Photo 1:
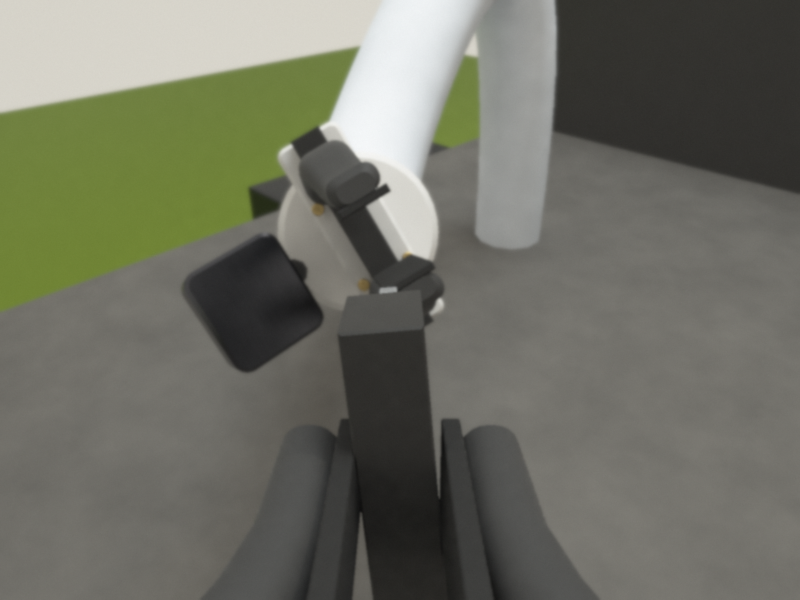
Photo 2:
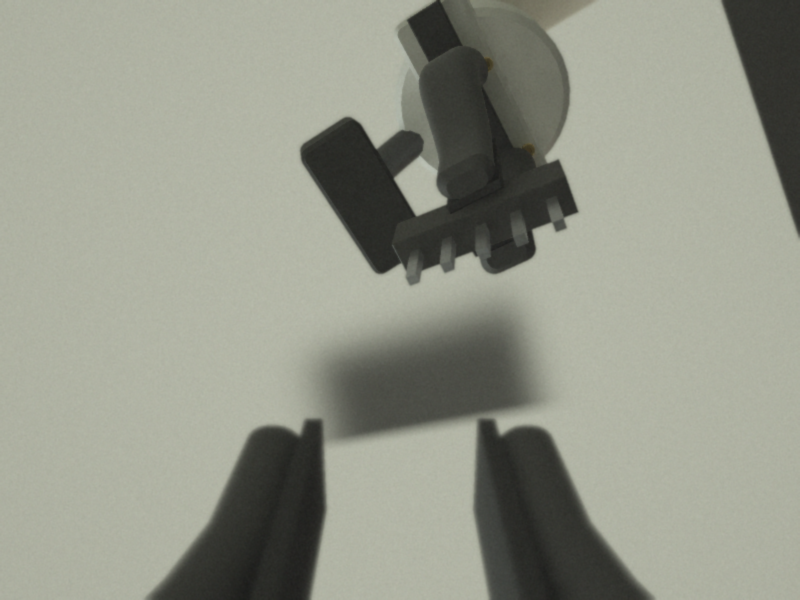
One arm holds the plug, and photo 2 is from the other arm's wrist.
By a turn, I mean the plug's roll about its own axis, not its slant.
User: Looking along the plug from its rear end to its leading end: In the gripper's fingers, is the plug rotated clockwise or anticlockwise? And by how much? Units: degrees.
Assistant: Anticlockwise, 5 deg

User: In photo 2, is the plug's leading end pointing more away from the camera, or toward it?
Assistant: Toward

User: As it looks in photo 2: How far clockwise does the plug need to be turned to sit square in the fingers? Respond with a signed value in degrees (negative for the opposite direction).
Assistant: -5
